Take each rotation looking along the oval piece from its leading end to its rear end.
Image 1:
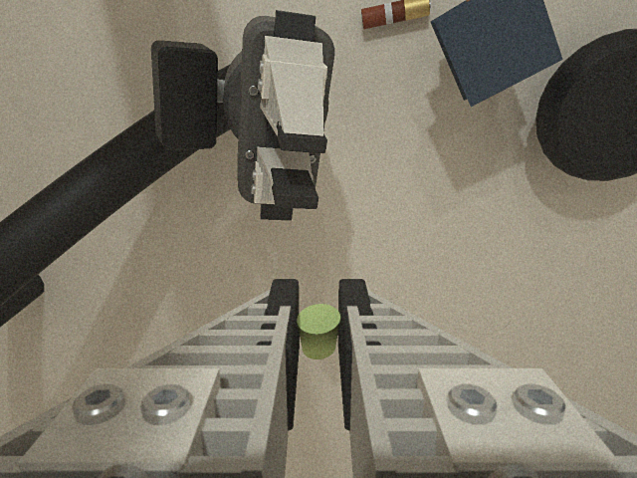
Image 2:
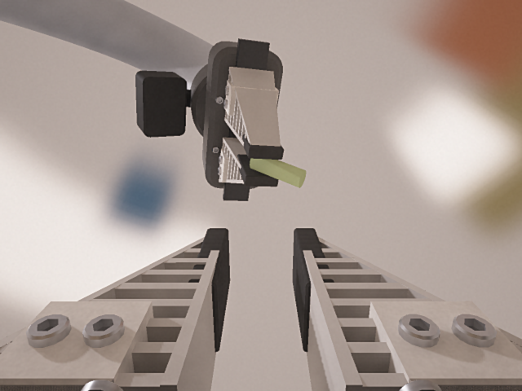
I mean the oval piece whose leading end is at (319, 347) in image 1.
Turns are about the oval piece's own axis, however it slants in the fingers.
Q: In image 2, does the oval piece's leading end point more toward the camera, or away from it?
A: toward
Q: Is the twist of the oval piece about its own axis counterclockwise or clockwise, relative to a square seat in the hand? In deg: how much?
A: 8 degrees clockwise
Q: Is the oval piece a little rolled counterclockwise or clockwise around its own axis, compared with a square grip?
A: clockwise
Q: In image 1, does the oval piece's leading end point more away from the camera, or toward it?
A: away
